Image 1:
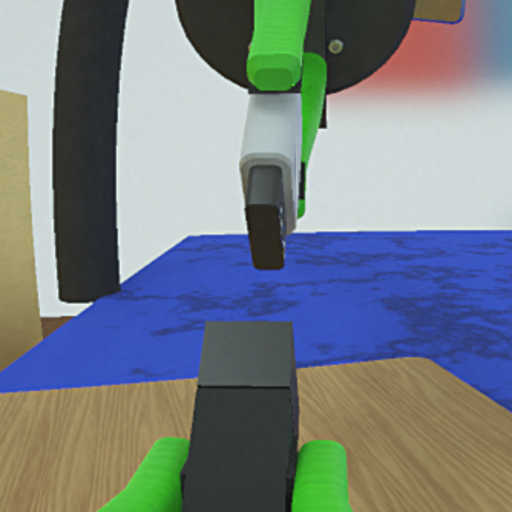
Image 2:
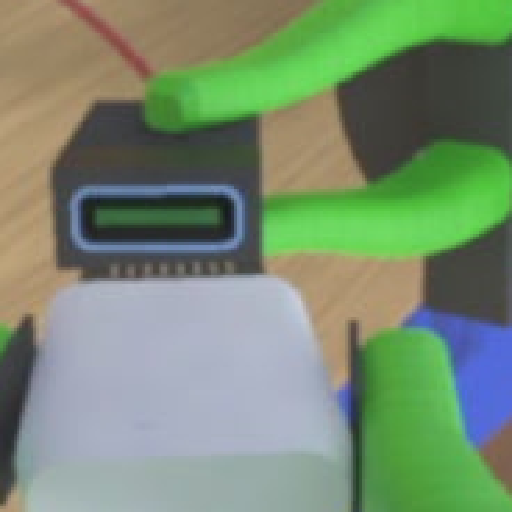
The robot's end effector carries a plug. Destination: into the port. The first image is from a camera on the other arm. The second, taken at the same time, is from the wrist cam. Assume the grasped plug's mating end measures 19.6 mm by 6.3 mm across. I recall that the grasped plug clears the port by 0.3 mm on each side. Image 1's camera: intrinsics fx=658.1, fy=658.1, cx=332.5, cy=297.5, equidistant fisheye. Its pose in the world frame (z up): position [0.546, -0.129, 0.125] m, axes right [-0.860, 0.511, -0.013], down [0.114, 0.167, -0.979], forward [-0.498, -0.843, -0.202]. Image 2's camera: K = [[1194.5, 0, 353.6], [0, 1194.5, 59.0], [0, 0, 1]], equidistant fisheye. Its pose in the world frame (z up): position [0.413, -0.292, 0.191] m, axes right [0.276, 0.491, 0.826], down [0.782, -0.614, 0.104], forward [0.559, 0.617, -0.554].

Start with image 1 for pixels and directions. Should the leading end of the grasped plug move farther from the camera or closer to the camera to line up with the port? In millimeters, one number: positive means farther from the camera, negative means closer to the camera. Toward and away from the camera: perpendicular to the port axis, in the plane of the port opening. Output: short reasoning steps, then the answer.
Image 1: tip at [264, 240], port at [256, 368]
Image 2: tip at [173, 291], port at [156, 218]
Let g be the gap along the axis, d the offset away from image 1's camera, and s the offset to the right in image 1
s ≈ -0.5 mm
In image 1 it looks 24.3 mm out along the axis: 0.84 g - 0.54 d = 24.3
In image 2 it looks 3.5 mm across the axis (right is positive): -0.91 d - 0.41 s = 3.5
Solving: g = 26.6 mm, d = -3.6 mm
So: 3.6
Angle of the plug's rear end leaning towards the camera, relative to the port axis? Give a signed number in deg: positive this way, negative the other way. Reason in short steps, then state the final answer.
Tip at [264, 240]
30 mm back along its center line: [275, 135]
If it were straight, that would be at [274, 143]
The difference has a component of 8.6 px closer to the camera
At about 3.59 px/mm, that's 8.6 / 3.59 = 2.4 mm
Its rear end leans asin(2.4 / 30) = 5° that way, so its tip points farther from the camera
So: 5
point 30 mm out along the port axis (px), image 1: [267, 240]
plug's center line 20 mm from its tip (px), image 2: [177, 366]
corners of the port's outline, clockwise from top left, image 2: [76, 193], [236, 191], [237, 243], [79, 245]
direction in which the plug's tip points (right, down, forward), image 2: [-0.16, -0.15, 0.98]
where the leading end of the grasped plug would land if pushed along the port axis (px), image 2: [185, 218]
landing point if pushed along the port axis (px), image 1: [254, 356]
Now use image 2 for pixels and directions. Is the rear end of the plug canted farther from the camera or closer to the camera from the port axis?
closer
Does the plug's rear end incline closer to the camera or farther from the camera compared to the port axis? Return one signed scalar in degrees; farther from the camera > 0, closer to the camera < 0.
-2
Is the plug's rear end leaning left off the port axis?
no
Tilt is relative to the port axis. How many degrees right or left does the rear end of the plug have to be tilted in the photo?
4° left.
